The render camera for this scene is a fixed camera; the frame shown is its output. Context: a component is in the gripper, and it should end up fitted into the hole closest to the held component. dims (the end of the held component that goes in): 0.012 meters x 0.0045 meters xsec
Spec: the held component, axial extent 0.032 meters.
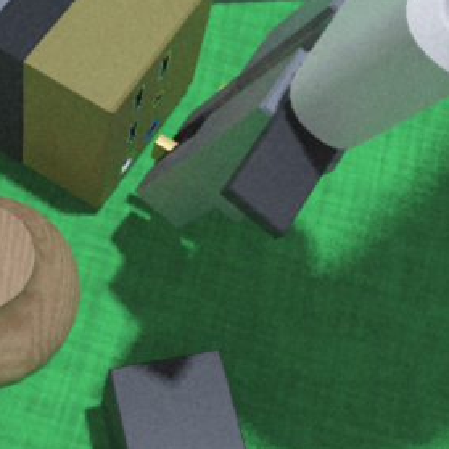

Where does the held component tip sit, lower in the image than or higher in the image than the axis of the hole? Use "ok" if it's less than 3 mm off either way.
ok
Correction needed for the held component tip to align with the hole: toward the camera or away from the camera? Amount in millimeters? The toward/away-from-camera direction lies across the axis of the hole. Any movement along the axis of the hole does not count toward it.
Can't tell exactly from this view: somewhere between 0.0 mm and 12.0 mm away. I'd look again from closer, or from another side.
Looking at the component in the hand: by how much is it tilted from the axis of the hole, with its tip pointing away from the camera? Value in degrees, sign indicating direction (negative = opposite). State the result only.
-5
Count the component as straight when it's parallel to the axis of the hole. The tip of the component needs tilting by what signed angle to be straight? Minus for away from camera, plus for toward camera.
-5°
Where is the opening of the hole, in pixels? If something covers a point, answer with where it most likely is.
(132, 132)
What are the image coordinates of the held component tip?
(155, 145)
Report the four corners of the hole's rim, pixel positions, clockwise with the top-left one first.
(137, 119), (134, 136), (127, 145), (130, 128)
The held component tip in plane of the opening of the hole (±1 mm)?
no
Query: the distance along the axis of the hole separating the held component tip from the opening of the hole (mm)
10.5 mm
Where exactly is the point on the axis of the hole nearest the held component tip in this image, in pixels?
(156, 146)
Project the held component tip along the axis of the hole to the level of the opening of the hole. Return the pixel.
(130, 131)
